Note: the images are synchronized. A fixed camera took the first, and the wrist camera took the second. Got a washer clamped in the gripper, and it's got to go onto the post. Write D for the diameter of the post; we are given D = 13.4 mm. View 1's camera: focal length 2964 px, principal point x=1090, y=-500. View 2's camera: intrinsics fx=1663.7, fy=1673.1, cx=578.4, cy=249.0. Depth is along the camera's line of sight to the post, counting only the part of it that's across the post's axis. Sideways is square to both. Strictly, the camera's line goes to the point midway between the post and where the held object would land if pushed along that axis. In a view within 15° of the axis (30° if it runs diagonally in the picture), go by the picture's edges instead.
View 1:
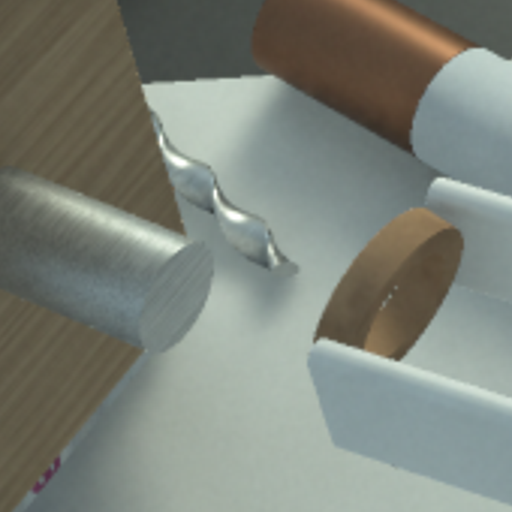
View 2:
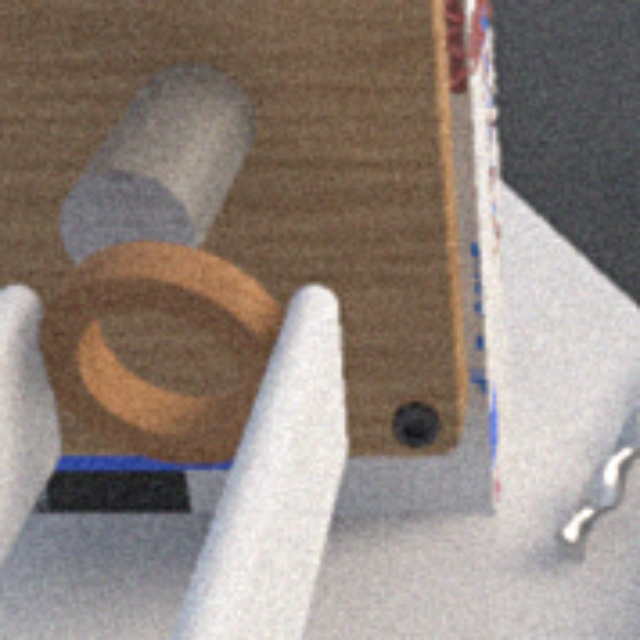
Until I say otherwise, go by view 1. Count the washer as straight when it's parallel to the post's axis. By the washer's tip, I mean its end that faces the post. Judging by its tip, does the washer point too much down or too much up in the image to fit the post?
up

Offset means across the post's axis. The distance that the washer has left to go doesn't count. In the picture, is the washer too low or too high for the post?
It's too high in the picture.

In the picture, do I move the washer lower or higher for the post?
Move it lower in the picture.

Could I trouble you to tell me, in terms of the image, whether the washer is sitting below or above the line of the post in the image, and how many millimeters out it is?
Above, 9.3 mm

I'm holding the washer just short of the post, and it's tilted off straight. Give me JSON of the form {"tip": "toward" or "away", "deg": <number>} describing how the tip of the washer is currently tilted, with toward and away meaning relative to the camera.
{"tip": "toward", "deg": 6}

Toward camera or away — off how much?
4.5 mm away from the camera.

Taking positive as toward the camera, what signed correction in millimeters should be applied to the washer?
+4.5 mm
